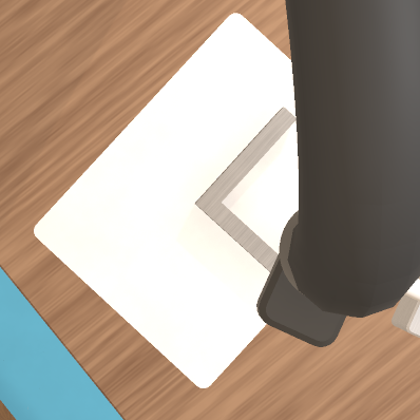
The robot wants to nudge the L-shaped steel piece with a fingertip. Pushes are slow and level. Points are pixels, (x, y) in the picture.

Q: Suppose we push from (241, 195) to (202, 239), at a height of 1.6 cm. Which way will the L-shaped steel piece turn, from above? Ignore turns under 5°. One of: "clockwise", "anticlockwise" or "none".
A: none
